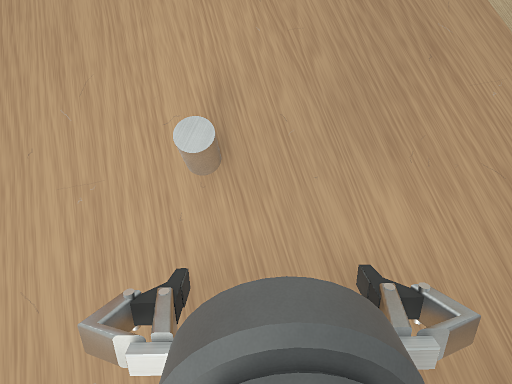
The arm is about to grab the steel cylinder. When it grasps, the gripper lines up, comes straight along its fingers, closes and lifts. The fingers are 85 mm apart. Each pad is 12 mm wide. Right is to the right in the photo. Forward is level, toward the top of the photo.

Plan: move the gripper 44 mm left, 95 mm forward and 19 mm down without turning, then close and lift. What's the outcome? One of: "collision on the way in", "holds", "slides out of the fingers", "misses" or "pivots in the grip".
holds
